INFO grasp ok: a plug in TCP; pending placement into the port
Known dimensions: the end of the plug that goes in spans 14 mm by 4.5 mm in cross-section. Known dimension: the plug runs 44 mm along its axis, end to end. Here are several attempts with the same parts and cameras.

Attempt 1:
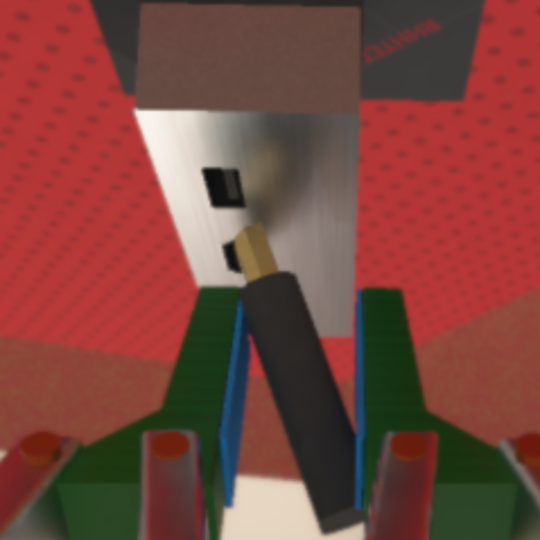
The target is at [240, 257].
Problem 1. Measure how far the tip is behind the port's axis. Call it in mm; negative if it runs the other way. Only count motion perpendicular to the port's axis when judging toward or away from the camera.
-11.2

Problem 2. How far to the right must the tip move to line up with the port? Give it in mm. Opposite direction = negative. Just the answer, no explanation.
-1.5

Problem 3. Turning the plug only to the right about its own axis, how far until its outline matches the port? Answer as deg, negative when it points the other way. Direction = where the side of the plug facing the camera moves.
0

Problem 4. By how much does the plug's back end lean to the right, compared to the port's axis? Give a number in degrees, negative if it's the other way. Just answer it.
+20

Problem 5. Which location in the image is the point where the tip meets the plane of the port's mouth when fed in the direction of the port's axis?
[250, 229]

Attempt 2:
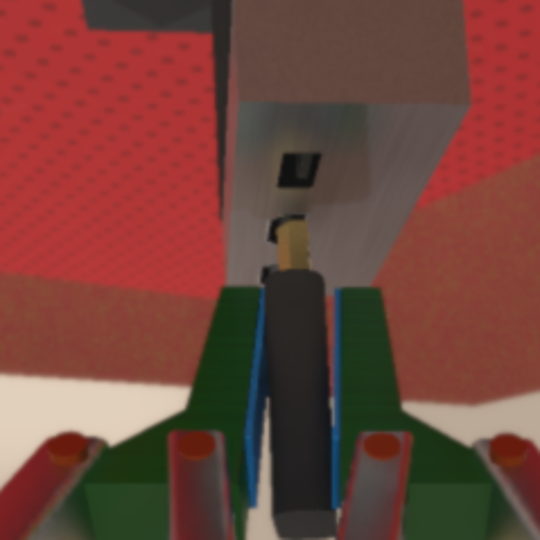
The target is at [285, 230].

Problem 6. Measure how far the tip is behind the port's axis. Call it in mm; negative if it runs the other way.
-3.3

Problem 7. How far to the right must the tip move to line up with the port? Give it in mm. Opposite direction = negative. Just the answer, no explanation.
-1.3

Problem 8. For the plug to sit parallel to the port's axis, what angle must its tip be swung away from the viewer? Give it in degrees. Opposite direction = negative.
-10

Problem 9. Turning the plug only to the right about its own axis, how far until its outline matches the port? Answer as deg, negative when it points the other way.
+7

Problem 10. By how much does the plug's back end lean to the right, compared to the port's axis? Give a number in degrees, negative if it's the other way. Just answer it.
0

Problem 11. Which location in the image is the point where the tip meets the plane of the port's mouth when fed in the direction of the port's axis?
[292, 223]

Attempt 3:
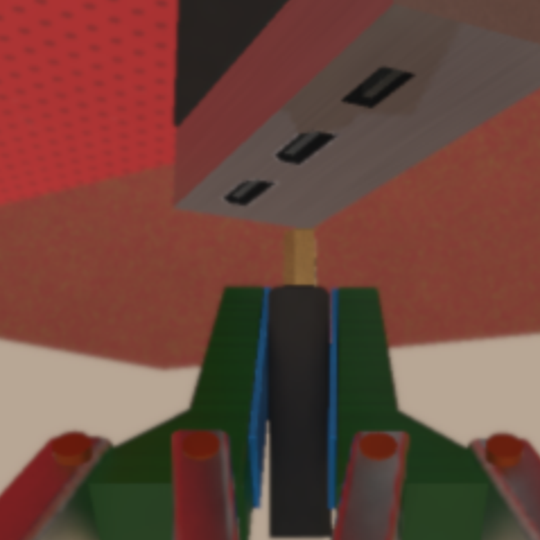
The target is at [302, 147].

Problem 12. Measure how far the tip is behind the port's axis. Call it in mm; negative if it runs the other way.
+0.2

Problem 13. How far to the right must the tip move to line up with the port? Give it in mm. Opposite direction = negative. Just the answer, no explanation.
+0.1

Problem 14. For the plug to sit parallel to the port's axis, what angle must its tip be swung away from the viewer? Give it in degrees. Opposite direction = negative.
-1

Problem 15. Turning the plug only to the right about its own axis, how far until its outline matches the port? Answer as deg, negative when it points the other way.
+25

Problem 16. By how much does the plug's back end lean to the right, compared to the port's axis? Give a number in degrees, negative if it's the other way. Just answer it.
+2

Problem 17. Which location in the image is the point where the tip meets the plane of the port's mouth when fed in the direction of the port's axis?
[302, 147]

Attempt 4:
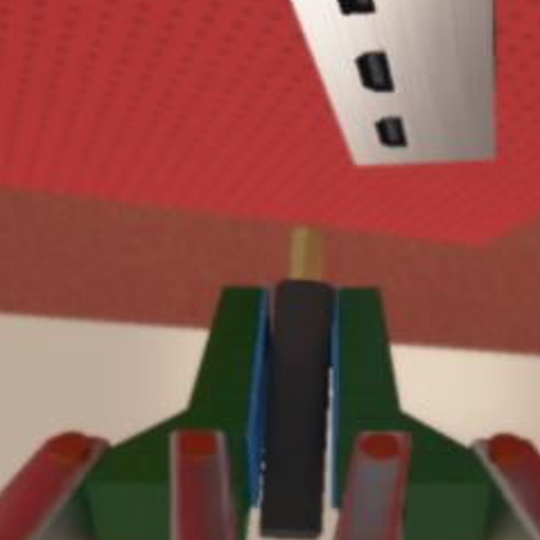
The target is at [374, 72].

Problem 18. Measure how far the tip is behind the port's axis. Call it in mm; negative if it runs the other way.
-2.5

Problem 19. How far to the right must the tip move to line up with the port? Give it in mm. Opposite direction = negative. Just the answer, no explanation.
+10.3

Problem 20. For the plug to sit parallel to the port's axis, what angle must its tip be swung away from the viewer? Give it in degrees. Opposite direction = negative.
-4

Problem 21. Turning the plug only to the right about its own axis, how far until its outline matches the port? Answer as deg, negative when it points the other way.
-13

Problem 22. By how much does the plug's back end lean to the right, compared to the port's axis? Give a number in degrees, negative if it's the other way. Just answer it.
-3

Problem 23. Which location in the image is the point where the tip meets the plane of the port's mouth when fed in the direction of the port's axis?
[308, 64]

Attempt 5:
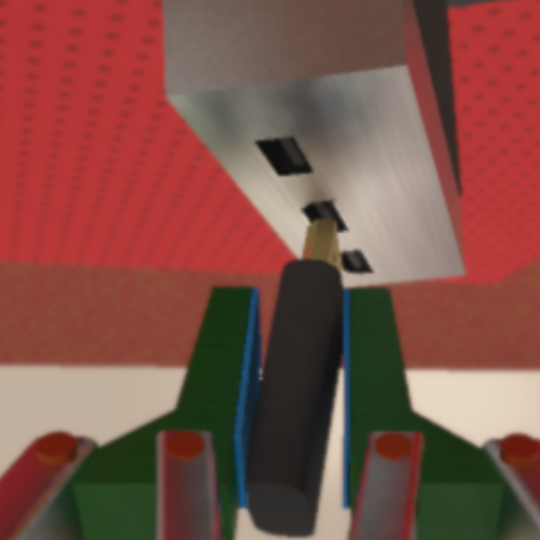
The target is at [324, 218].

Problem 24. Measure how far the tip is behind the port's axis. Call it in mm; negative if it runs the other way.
+2.7

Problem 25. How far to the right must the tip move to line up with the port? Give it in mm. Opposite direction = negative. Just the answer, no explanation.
+0.1

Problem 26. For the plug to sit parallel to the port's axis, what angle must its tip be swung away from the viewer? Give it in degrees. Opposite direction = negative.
-18

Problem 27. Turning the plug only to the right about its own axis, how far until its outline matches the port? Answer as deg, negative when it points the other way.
-6

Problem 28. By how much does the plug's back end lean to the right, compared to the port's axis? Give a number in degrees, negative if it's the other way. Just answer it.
-11

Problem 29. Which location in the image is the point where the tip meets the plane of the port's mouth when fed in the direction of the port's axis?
[324, 224]

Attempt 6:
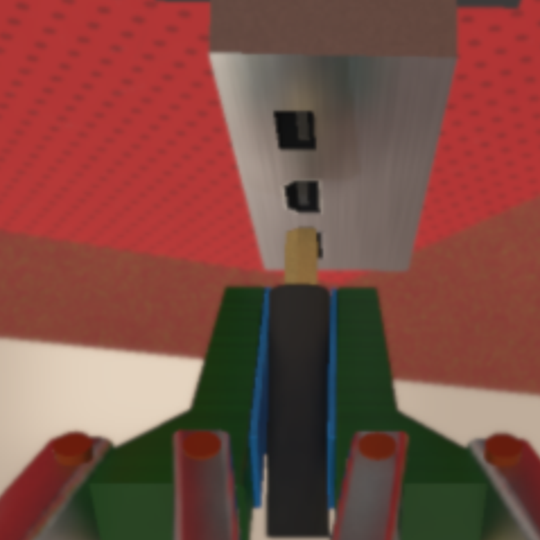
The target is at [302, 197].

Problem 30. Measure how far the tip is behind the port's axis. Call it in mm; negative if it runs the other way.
0.0

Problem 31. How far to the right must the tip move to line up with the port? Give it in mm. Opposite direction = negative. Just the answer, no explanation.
0.0

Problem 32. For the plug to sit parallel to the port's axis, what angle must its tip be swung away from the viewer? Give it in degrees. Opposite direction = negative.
0

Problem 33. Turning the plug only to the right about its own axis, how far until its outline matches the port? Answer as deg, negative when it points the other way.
0

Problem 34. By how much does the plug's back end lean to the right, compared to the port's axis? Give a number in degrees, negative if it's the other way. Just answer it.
0

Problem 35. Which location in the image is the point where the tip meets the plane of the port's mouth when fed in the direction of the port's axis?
[302, 197]

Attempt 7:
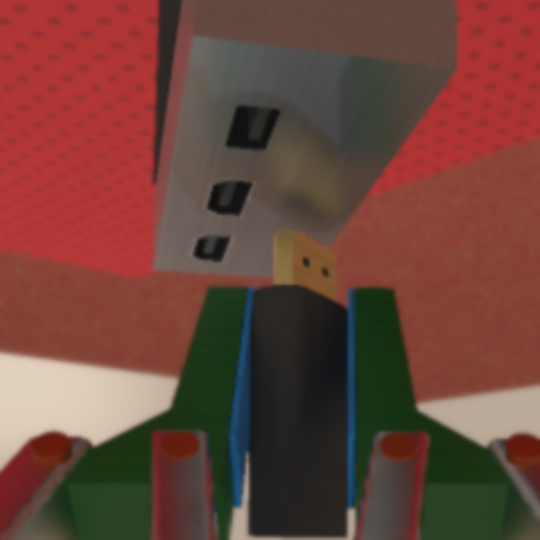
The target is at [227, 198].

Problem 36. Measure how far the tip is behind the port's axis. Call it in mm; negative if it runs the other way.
+10.0

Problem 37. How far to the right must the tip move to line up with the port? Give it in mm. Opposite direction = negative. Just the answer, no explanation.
-10.9

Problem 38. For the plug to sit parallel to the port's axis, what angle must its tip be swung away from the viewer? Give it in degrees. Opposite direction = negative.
0

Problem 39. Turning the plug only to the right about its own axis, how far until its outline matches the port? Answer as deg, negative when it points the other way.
+39

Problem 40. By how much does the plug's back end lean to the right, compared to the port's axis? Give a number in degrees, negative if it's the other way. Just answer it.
0

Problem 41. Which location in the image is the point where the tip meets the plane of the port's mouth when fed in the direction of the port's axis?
[303, 223]

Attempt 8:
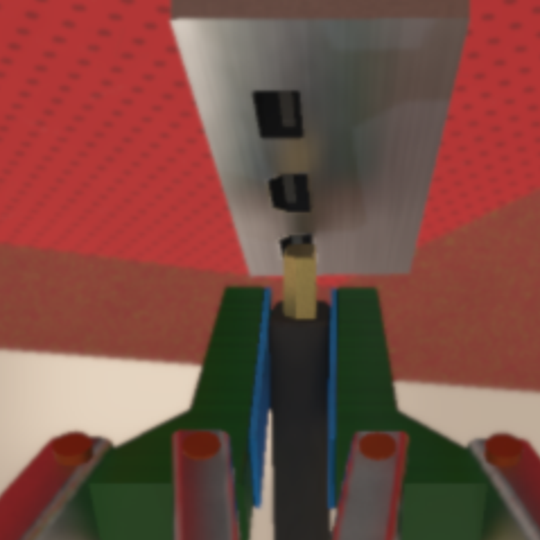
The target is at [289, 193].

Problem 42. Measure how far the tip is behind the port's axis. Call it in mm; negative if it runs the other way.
+14.3

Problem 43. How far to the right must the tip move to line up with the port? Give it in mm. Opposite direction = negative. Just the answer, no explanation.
-1.3

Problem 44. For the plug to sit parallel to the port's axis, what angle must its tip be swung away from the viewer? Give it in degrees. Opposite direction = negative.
+25

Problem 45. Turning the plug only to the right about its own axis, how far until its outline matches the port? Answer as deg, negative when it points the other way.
0

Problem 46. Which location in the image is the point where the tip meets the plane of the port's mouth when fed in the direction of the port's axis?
[299, 227]
